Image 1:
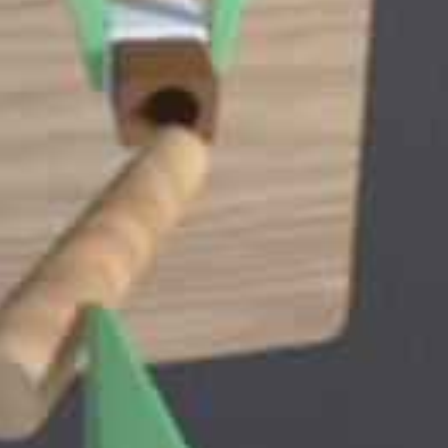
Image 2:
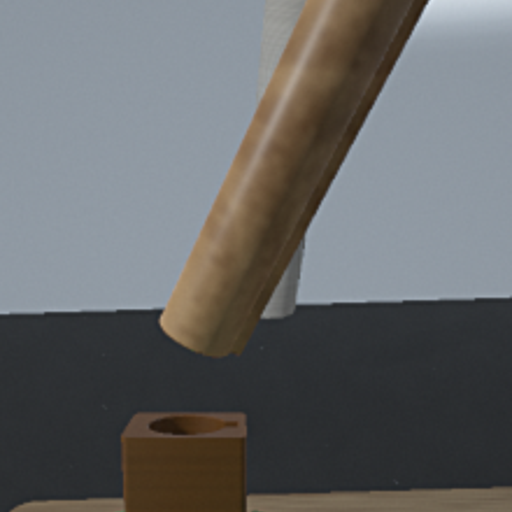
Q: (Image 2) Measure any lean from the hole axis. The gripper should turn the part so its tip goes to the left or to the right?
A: So the tip goes to the right.

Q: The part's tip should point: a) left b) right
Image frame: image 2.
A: b

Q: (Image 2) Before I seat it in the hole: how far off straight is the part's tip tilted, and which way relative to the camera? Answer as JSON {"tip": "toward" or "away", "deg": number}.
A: {"tip": "away", "deg": 15}

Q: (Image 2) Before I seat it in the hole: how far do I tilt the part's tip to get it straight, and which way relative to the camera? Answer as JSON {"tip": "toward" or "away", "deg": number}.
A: {"tip": "toward", "deg": 15}

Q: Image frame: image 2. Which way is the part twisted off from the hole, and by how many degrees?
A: Counterclockwise, 20°

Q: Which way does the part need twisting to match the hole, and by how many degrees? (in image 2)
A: Clockwise, 20°

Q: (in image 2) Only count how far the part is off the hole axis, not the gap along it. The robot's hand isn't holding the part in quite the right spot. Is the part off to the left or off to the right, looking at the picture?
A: It's off to the right.

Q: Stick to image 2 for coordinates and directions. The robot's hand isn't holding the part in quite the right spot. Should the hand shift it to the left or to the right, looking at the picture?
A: It should shift it to the left.

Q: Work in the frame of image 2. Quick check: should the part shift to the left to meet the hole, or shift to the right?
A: It should shift to the left.
